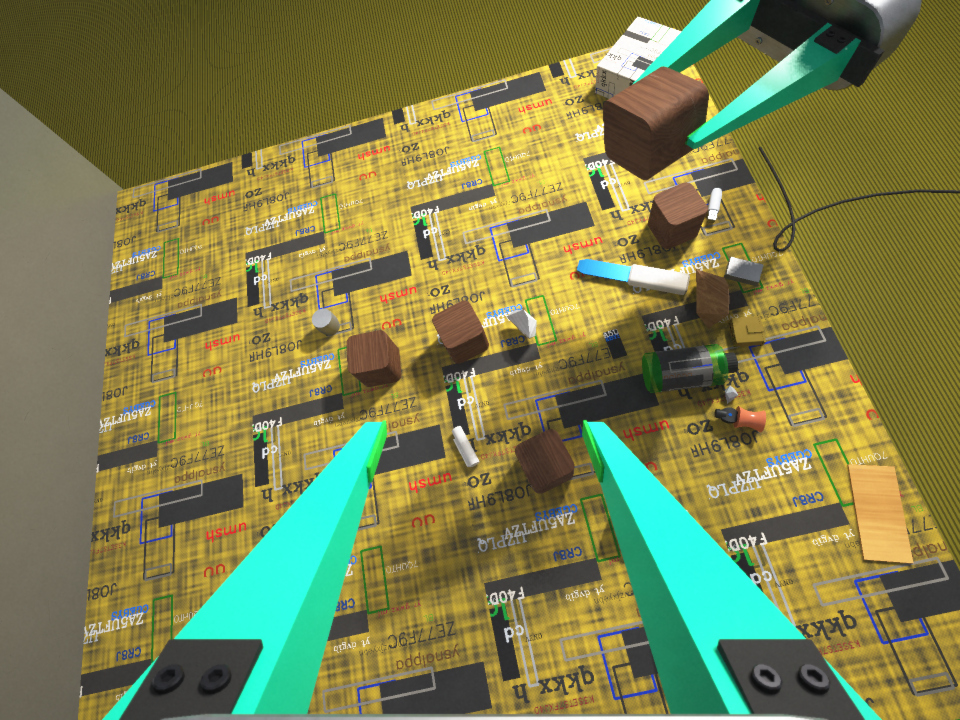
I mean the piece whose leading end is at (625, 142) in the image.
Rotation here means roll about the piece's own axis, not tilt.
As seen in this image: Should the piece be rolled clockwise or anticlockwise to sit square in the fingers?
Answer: Clockwise
